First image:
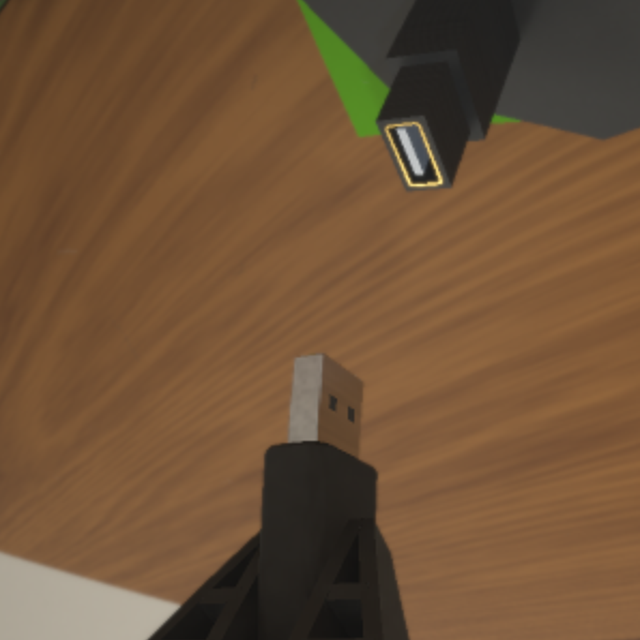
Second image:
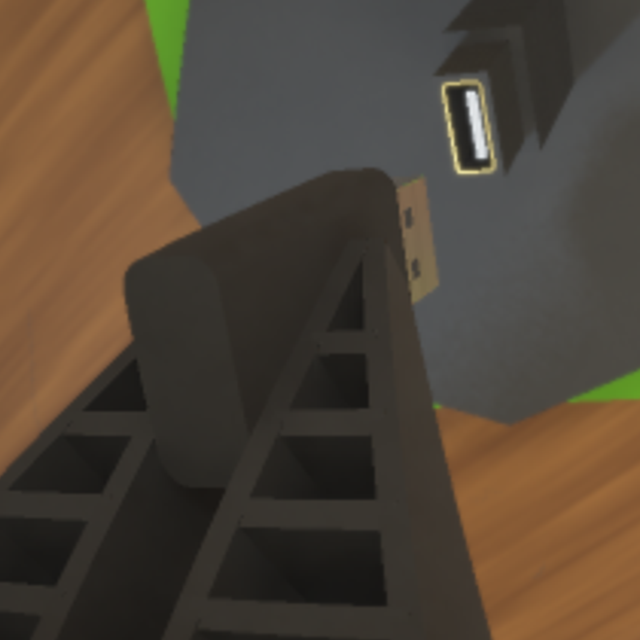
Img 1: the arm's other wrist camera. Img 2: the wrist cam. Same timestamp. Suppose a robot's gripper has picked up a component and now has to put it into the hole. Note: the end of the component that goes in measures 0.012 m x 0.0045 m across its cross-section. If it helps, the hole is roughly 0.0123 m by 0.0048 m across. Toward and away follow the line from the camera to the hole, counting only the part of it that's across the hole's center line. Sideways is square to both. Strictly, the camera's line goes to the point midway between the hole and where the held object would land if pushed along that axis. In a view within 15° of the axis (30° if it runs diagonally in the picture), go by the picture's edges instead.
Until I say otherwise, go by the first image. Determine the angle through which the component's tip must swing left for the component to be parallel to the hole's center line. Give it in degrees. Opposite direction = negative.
-11.1
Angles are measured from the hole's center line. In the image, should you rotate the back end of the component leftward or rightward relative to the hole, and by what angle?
Leftward, 11.1°
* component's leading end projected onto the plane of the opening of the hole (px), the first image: (398, 170)
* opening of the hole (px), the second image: (468, 127)
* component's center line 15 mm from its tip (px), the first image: (322, 481)
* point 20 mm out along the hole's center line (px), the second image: (428, 192)
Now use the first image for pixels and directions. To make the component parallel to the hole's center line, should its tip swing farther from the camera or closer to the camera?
farther
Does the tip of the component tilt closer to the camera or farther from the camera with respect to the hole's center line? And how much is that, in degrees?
9.6° closer
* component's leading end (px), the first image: (330, 368)
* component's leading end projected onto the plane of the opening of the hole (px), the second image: (490, 106)
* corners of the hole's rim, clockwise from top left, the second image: (444, 85), (478, 82), (493, 168), (459, 171)
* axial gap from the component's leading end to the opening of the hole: 36.3 mm
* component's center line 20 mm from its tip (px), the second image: (331, 282)
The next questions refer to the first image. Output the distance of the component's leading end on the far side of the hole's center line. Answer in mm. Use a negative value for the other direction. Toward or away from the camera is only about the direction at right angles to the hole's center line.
4.3
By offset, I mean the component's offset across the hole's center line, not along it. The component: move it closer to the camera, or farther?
Closer
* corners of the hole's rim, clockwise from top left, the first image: (387, 127), (417, 123), (440, 182), (411, 184)
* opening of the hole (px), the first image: (414, 155)
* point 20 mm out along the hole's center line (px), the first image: (377, 256)
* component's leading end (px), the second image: (413, 231)
